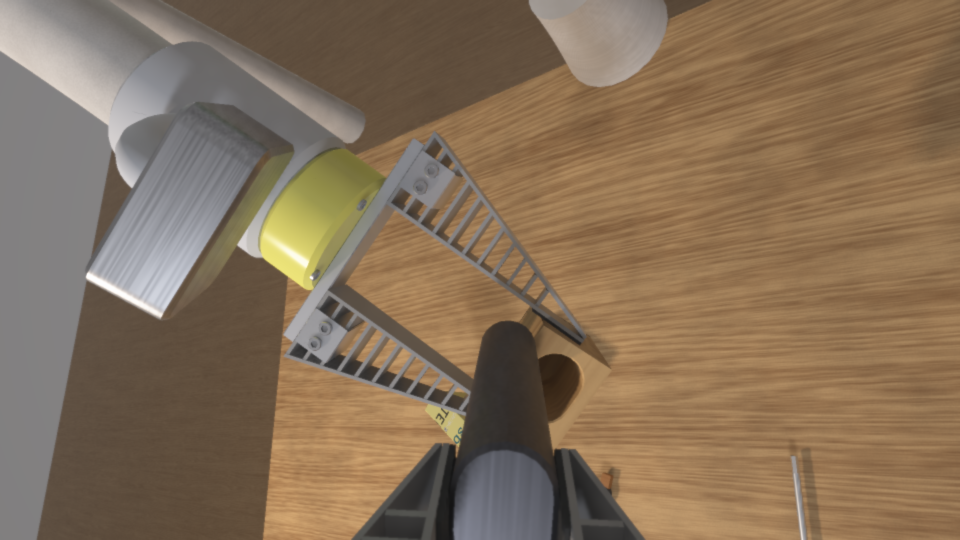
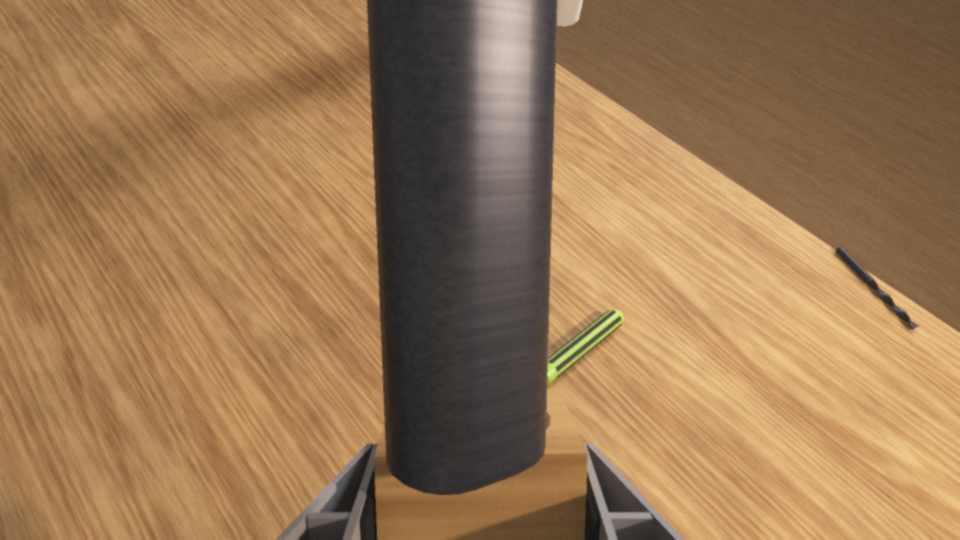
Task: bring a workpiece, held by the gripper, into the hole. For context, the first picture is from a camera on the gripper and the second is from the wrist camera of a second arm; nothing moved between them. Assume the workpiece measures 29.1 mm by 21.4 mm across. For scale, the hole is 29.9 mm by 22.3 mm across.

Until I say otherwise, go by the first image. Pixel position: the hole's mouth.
[549, 388]
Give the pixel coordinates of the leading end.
[507, 356]
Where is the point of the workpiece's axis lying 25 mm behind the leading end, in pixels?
[506, 376]
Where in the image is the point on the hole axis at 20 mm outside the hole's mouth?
[555, 408]
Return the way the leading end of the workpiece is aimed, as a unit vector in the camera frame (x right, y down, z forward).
[0.06, -0.12, 0.99]
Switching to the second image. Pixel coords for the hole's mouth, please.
[479, 417]
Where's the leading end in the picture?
[467, 455]
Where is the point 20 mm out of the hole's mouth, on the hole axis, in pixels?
[478, 328]
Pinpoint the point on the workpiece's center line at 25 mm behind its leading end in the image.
[466, 321]
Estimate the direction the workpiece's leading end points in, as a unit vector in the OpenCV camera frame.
[0.00, 0.98, 0.22]
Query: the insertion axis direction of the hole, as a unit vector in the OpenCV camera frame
[0.00, 0.98, 0.17]
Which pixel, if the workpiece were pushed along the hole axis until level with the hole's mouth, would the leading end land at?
[467, 471]
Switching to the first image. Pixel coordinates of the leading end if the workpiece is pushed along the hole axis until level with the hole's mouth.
[507, 353]
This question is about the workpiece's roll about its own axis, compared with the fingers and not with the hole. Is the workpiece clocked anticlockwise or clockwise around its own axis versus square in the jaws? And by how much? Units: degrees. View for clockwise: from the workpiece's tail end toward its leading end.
1.7° clockwise
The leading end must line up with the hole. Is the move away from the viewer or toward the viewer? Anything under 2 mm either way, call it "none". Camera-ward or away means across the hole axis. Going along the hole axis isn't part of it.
Away
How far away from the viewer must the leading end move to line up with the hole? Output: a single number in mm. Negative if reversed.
17.4
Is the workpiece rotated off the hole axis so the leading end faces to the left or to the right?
Right
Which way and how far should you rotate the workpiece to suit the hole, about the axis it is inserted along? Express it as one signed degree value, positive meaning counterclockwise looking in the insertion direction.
-30.5°
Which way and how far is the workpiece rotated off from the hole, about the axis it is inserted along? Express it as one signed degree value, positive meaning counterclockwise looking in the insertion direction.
+30.5°
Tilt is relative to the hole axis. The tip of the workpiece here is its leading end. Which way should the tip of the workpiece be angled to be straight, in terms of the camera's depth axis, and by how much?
Toward the camera, 1.9°
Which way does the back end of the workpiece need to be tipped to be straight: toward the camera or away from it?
The back end needs to be tipped away from the camera.
